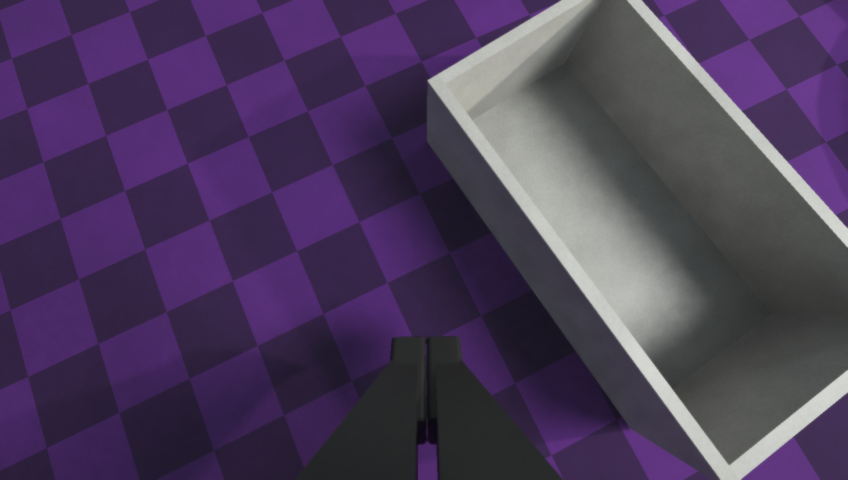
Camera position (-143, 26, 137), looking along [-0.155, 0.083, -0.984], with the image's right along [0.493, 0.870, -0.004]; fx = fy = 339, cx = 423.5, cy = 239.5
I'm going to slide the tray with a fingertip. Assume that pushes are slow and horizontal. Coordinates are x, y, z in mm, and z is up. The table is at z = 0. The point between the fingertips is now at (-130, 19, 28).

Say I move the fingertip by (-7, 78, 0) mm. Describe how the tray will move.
It slides along with almost no turn.
